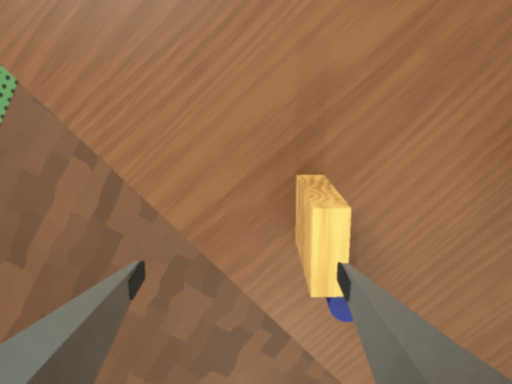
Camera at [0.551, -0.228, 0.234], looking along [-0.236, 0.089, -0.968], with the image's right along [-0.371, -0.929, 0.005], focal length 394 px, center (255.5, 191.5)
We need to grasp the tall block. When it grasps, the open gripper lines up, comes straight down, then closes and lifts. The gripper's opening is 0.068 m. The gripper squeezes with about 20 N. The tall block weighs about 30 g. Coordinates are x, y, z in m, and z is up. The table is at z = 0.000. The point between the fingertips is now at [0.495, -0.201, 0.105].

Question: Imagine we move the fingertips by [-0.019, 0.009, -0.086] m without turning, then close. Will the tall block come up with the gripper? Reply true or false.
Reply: false
